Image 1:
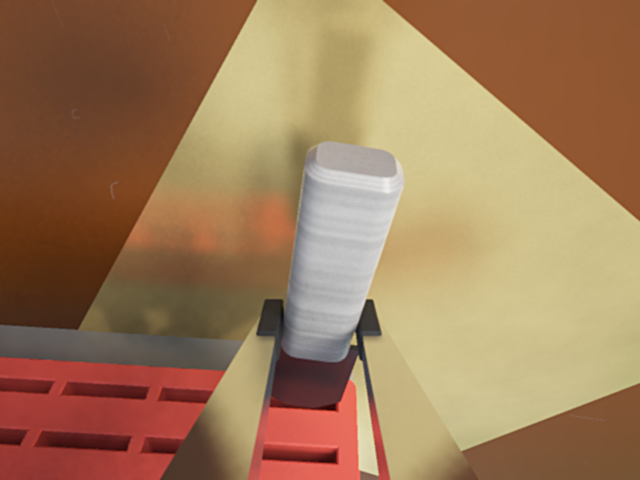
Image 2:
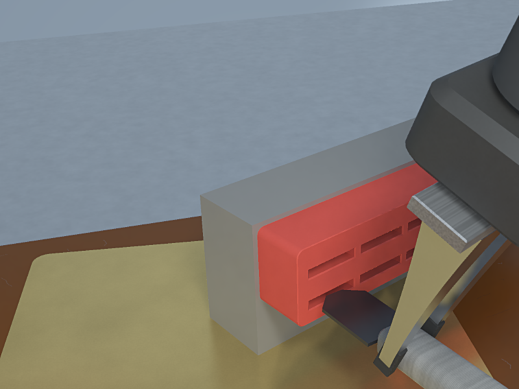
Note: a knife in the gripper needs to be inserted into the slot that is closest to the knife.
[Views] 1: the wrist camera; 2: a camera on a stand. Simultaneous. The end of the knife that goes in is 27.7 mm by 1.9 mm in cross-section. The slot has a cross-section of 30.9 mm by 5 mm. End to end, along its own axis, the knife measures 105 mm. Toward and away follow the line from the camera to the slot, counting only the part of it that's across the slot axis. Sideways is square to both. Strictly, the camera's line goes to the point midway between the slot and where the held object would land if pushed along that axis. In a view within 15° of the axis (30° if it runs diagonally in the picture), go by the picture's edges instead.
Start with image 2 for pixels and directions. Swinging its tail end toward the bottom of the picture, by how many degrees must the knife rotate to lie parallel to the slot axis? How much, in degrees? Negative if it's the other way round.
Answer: -3
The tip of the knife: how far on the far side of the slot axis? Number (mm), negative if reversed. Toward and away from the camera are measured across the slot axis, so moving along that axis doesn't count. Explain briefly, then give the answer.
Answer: Image 2: tip at (333, 293), slot at (332, 294)
Image 1: tip at (299, 404), slot at (296, 401)
Let g be the gap along the axis, d the offset away from image 2's camera, and s the offset downward in image 2
s ≈ -0.7 mm
In image 2 it looks 0.5 mm out along the axis: 0.8 g + 0.6 d = 0.5
In image 1 it looks 1.4 mm across the axis (right is positive): -0.7 d + 0.72 s = 1.4
Solving: g = 2.7 mm, d = -2.7 mm
So: -2.7
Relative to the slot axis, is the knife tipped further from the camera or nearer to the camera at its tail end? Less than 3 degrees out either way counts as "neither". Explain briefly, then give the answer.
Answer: If it were straight, the knife would be seen about 53° from end-on
It's seen about 51° from end-on
Its tail end leans 53 - 51 = 2° nearer to the camera, so its tip points further from the camera
So: neither
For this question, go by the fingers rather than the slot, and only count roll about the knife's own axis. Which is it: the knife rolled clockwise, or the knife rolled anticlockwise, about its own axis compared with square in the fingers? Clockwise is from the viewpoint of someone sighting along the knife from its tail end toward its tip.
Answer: Clockwise
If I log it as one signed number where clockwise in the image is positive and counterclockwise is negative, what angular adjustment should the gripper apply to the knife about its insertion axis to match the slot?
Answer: -2°
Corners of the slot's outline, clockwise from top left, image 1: (255, 392), (337, 397), (337, 410), (253, 405)
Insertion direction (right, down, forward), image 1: [-0.06, 0.74, 0.67]
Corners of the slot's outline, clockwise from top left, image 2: (309, 301), (354, 278), (354, 287), (309, 310)
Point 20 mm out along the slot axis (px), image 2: (360, 311)
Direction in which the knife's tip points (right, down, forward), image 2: [-0.56, -0.36, 0.75]
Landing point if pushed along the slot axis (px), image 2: (330, 291)
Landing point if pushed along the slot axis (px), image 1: (299, 408)
